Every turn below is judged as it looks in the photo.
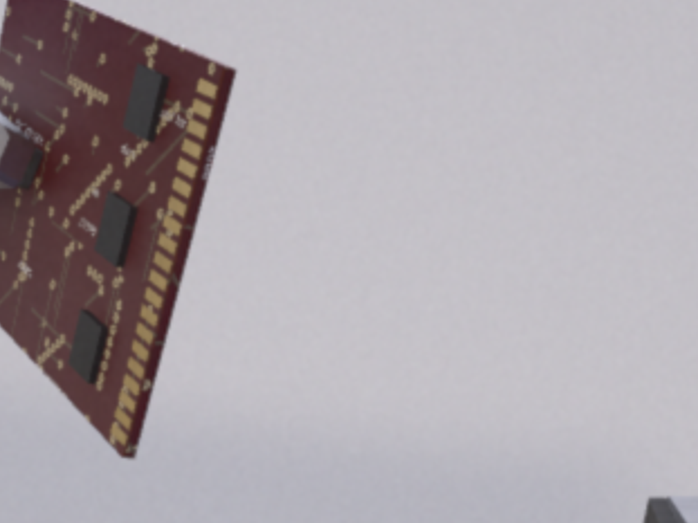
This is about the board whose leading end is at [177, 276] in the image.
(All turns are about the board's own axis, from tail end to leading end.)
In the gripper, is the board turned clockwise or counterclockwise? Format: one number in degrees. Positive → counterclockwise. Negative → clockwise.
16
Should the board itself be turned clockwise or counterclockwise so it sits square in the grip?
Clockwise
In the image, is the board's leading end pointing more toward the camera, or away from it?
Toward
